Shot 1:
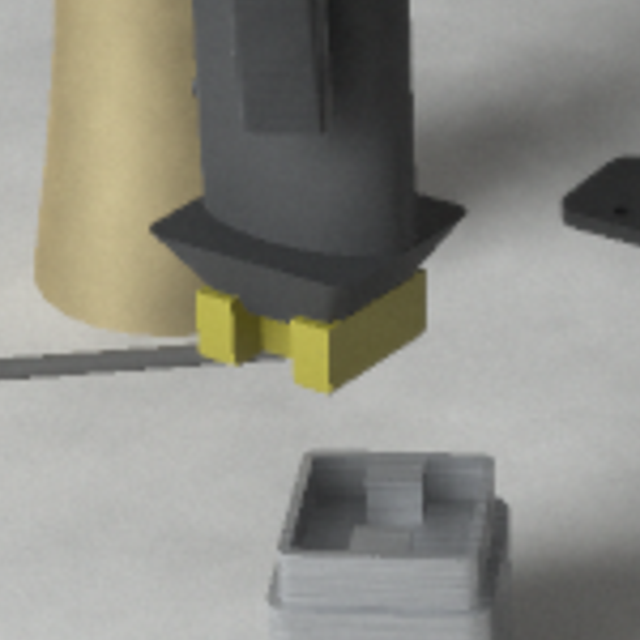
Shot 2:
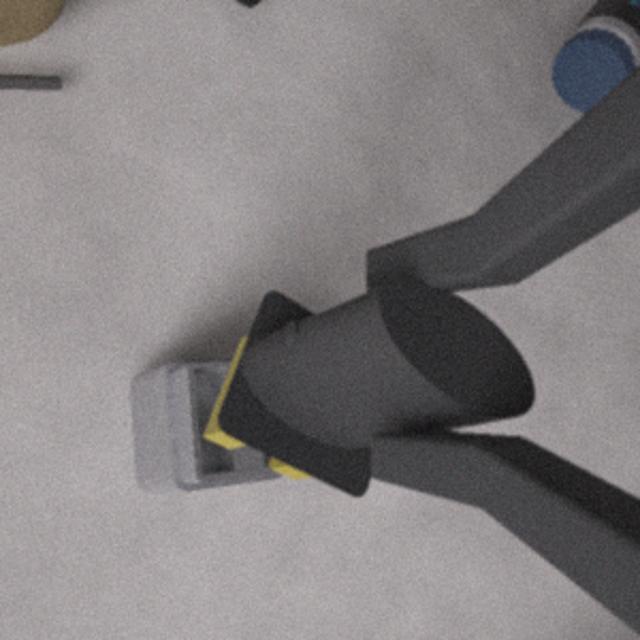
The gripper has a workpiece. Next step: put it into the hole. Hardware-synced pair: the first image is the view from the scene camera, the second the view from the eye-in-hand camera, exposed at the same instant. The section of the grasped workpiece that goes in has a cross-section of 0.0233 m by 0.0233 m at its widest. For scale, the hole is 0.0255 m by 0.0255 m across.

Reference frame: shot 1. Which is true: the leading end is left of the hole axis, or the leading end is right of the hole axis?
Left
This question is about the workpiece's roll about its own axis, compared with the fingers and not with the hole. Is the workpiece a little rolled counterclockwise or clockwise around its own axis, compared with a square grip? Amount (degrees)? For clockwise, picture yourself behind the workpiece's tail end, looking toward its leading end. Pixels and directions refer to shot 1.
29° clockwise
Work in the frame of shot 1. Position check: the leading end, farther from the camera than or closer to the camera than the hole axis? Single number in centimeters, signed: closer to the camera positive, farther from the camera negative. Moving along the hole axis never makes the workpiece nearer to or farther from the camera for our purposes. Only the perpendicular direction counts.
-0.1
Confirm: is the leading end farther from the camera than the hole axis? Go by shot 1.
Yes
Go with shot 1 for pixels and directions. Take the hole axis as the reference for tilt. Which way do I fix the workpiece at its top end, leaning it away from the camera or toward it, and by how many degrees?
Toward the camera, 3°
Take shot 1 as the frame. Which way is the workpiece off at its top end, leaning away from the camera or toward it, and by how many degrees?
Away from the camera, 3°
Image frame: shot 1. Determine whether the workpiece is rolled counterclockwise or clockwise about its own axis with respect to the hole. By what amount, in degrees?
29° clockwise
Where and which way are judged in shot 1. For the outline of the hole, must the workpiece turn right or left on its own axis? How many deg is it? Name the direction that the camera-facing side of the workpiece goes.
29° right
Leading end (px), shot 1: (314, 345)
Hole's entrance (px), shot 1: (388, 503)
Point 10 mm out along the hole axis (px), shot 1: (385, 444)
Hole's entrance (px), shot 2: (245, 418)
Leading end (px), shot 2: (265, 410)
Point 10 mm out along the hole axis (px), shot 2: (265, 414)
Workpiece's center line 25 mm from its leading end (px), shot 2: (331, 390)
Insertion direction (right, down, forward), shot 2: [-0.65, 0.17, 0.74]
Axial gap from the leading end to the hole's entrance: 2.6 cm
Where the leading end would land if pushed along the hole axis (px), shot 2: (209, 421)
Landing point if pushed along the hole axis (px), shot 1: (322, 502)
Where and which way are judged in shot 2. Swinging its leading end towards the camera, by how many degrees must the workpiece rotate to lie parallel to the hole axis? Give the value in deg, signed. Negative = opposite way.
0
